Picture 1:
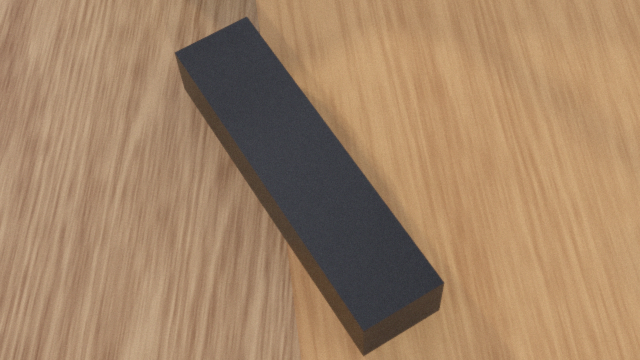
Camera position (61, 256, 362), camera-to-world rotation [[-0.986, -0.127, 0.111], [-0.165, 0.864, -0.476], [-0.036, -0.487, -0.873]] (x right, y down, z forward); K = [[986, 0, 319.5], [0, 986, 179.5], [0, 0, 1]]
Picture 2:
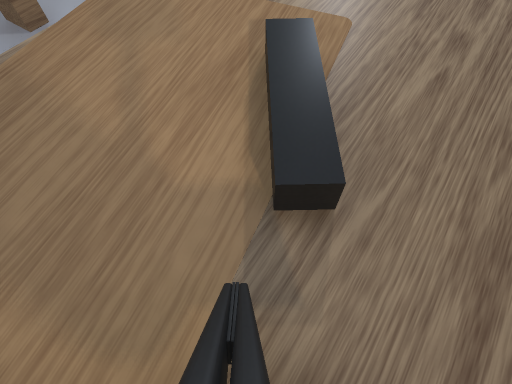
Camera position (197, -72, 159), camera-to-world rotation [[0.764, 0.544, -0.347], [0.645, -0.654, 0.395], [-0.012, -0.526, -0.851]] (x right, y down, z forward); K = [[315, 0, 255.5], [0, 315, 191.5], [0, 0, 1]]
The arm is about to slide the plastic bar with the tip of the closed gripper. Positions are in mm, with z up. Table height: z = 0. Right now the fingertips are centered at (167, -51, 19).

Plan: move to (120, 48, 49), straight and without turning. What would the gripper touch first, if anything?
Nothing

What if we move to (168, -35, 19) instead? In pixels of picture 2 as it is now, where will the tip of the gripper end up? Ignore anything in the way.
(263, 265)
